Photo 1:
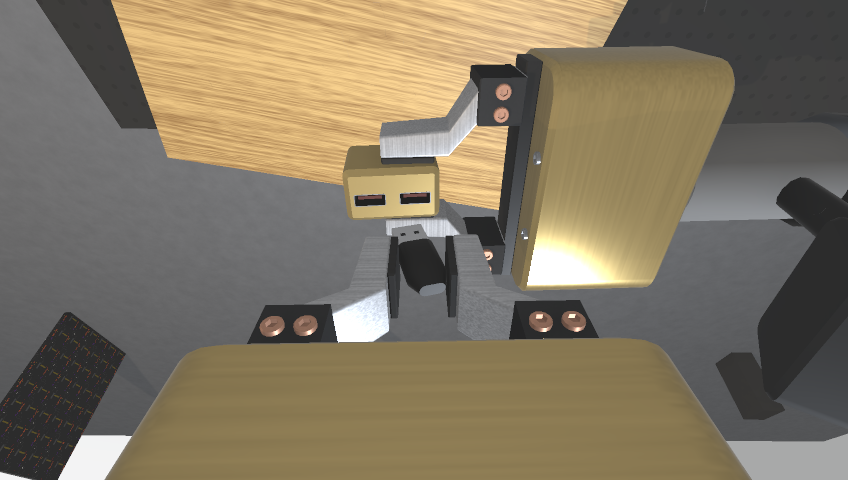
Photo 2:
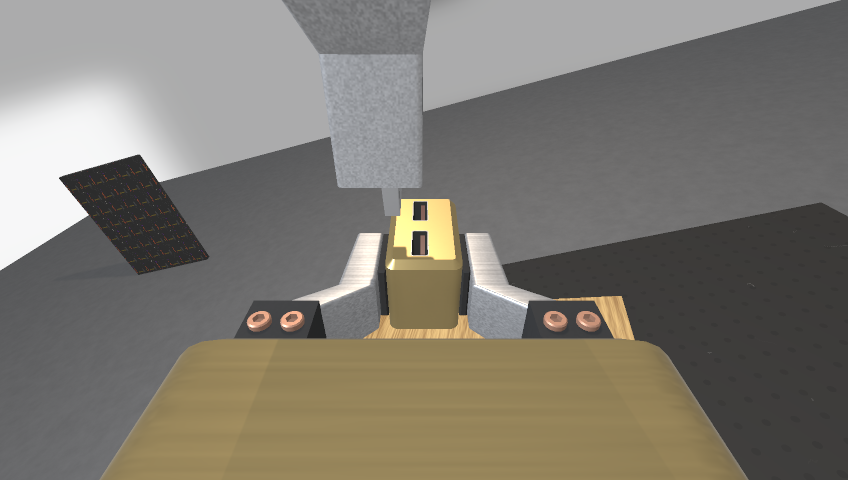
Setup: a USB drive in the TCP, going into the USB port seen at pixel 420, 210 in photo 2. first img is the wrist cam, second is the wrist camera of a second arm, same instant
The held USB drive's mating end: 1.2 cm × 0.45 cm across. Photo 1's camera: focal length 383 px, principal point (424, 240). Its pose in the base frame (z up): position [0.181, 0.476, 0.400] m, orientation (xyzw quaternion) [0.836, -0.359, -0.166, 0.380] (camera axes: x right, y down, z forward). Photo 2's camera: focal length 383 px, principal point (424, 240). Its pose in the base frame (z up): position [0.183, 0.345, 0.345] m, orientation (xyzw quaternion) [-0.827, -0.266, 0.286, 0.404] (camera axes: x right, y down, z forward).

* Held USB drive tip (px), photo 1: (406, 230)
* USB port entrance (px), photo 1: (370, 200)
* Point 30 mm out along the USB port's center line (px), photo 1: (367, 241)
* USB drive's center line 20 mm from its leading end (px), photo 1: (419, 260)
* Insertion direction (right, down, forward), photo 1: [-0.08, -0.56, 0.83]
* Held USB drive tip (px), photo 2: (393, 202)
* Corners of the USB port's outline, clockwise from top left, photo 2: (413, 201), (427, 201), (427, 220), (413, 220)
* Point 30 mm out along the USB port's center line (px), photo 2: (419, 126)
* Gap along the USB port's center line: 11.9 mm
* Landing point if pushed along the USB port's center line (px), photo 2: (395, 234)
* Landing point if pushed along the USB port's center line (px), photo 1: (405, 215)
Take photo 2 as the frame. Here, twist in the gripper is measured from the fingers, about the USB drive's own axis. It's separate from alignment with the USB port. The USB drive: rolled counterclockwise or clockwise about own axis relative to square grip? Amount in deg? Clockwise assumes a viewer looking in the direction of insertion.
0 degrees
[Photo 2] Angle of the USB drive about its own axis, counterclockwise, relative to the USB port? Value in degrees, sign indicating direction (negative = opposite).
0
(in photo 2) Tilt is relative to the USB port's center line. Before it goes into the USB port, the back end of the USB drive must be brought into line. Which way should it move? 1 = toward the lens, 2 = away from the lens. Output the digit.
2
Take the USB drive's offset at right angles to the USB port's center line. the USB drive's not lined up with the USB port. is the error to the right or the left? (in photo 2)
to the left
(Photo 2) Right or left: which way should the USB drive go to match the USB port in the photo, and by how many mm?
Right, 8.5 mm
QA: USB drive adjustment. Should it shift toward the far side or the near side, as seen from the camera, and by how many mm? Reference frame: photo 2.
Far side, 13.6 mm
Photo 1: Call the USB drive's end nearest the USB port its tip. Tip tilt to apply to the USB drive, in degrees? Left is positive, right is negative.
-11°
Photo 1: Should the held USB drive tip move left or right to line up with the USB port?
Left
